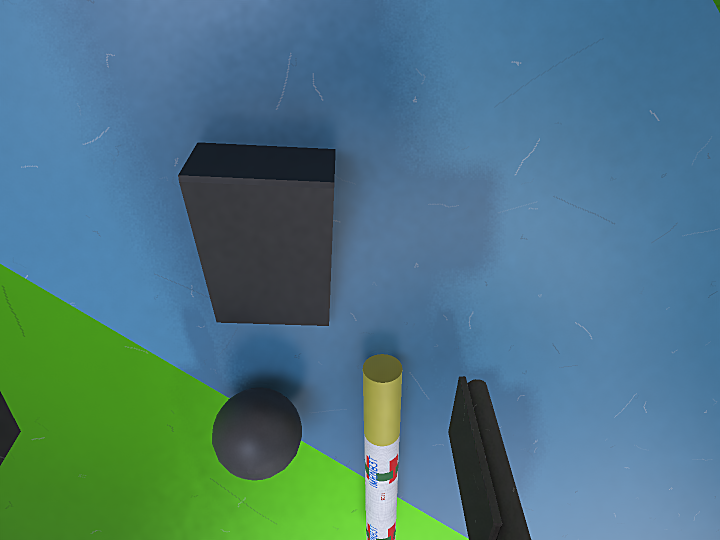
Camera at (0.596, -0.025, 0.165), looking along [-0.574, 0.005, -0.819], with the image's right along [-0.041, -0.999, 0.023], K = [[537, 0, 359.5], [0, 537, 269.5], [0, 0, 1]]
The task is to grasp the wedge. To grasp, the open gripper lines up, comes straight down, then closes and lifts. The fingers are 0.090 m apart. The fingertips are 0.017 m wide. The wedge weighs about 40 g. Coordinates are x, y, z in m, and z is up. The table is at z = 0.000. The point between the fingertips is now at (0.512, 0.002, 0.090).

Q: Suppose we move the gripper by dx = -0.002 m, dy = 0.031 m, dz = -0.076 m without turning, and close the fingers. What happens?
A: A finger hits the wedge on the way in.
